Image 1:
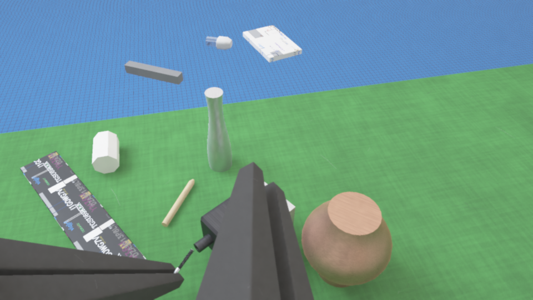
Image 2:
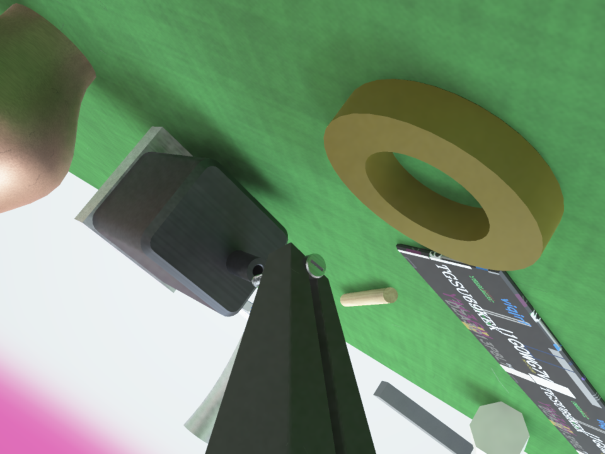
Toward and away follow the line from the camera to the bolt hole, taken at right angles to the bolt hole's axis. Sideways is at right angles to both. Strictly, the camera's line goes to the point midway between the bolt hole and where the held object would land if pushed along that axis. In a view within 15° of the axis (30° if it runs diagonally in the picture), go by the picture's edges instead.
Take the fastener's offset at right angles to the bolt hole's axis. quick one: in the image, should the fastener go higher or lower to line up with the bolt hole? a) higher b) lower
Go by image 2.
a

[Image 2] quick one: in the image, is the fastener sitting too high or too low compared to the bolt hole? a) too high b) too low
b

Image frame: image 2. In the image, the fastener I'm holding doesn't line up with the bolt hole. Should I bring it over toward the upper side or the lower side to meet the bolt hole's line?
upper

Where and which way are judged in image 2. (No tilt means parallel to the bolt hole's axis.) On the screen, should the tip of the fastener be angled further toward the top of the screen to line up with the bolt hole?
Yes

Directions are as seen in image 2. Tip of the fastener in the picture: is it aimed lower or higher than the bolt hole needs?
lower

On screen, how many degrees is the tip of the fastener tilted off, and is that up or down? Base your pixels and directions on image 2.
19.3°, down

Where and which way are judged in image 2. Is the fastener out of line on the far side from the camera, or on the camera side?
On the camera side, 1.7 mm.

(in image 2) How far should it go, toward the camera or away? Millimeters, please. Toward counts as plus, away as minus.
-1.7 mm
